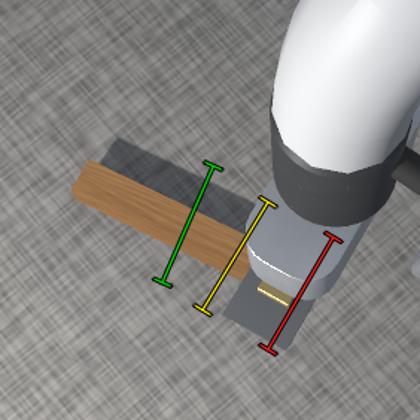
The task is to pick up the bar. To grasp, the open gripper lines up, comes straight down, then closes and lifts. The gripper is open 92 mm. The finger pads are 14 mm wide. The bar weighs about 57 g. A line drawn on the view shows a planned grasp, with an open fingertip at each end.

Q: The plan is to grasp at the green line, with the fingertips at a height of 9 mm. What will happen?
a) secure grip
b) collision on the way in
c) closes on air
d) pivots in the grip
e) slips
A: a
